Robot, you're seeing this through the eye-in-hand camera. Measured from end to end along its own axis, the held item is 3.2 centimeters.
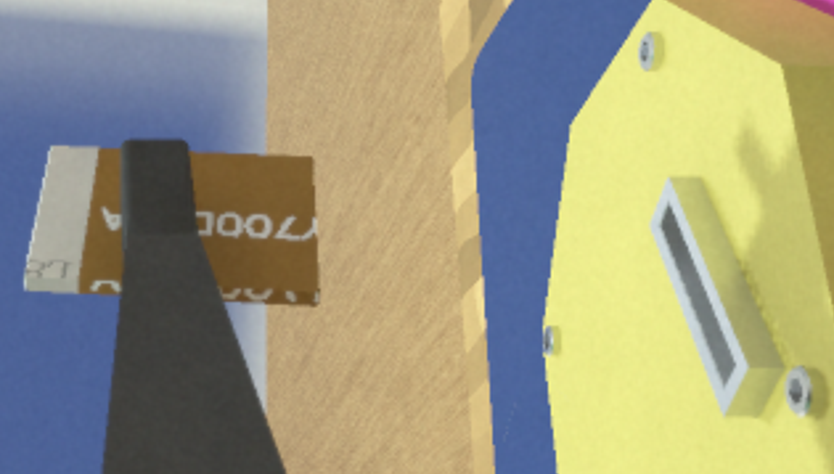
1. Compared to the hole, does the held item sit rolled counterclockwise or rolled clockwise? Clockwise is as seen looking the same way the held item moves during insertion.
counterclockwise
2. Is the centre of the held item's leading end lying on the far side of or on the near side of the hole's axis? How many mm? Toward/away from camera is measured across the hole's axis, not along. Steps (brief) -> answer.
Leading end at x=315, y=227, hole at x=694, y=289
Gap along the axis ≈ 44.6 mm
Pushed straight in, it lands at x=720, y=235
Its miss has a component of 25.7 px to the near side
Scale that way ≈ 3.77 px/mm
Offset = 25.7 / 3.77 = 6.8 mm
=> near side, 6.8 mm
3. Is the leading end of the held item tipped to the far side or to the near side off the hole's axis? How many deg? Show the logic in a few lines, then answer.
If it were straight, the held item would be seen about 83° from end-on
It's seen about 85° from end-on
Its back end leans 85 - 83 = 2° to the far side, so its leading end points to the near side
=> near side, 2 degrees
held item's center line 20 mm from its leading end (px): x=140, y=218
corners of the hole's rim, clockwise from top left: x=668, y=201, x=735, y=364, x=723, y=388, x=658, y=224
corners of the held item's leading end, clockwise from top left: x=313, y=156, x=320, y=292, x=318, y=306, x=311, y=170
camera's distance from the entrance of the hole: 17.1 cm
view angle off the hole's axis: 68 degrees
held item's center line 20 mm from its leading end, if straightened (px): x=140, y=223
